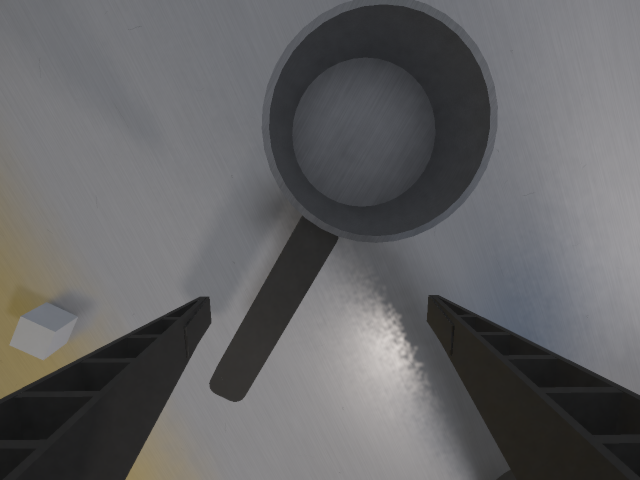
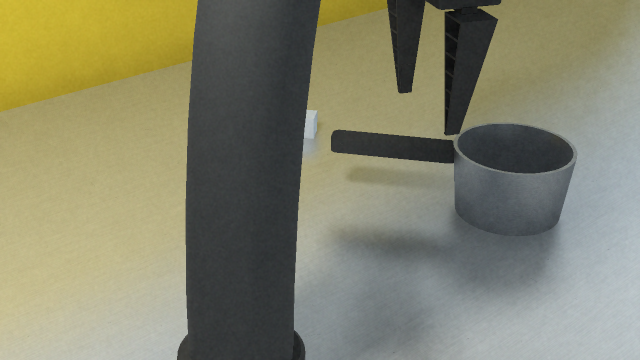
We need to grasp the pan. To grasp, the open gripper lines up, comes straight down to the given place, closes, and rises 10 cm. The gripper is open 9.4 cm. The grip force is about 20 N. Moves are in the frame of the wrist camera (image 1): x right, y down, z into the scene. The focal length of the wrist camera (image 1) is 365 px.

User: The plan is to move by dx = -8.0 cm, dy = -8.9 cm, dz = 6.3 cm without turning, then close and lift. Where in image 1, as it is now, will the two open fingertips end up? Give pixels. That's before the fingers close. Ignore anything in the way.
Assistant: (110, 143) and (265, 142)

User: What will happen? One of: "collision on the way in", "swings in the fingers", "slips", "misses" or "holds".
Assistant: collision on the way in
